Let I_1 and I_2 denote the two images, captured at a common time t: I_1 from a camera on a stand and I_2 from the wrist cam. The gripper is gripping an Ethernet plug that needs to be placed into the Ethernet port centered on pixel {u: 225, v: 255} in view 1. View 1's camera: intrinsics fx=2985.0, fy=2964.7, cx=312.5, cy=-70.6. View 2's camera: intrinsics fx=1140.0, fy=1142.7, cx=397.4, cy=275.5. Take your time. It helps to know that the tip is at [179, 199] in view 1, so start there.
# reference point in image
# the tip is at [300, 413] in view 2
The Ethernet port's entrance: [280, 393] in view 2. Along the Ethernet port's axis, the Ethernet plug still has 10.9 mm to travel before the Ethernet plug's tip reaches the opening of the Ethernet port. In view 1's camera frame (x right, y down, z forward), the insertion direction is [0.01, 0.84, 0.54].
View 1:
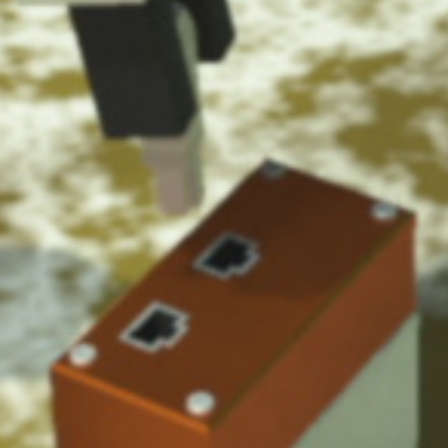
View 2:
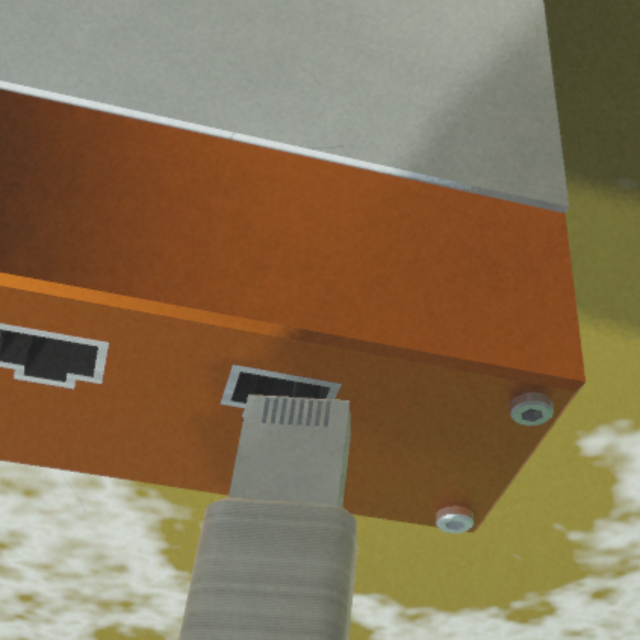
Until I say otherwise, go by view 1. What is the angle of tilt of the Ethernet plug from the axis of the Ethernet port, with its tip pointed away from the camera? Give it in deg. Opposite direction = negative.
3

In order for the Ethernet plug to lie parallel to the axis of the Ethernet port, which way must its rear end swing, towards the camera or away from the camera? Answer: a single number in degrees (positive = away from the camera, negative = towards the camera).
3

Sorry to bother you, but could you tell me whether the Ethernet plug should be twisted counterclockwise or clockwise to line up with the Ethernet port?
Clockwise

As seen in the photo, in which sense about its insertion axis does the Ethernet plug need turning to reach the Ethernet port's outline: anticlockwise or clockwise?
clockwise

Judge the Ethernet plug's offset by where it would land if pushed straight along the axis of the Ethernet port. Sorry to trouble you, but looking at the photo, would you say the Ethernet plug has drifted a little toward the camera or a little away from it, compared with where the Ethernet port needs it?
away

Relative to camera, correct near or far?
Near

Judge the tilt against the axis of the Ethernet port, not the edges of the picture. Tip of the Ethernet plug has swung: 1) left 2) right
2

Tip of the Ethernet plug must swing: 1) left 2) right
1

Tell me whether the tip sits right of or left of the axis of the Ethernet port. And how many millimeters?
10.1 mm left
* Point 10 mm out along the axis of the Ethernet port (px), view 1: [224, 221]
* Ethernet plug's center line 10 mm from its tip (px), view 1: [176, 166]
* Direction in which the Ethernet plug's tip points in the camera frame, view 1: [0.06, 0.81, 0.58]
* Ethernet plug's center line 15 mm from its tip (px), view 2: [283, 527]
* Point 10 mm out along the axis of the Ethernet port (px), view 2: [274, 460]
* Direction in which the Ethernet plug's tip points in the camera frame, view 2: [0.07, -0.73, 0.68]
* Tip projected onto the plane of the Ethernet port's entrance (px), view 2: [306, 338]
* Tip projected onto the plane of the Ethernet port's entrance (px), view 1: [181, 236]
